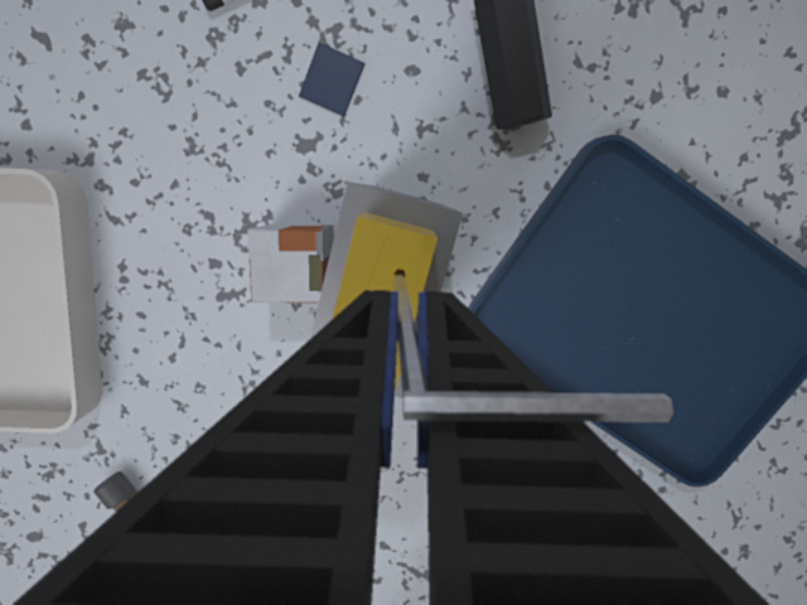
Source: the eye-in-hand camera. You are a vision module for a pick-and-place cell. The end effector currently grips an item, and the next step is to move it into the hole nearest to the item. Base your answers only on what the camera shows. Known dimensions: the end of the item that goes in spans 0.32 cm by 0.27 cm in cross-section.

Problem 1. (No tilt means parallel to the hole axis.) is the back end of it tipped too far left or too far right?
right
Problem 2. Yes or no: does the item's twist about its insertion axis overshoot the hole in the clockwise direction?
No
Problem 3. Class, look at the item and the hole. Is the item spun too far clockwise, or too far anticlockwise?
anticlockwise
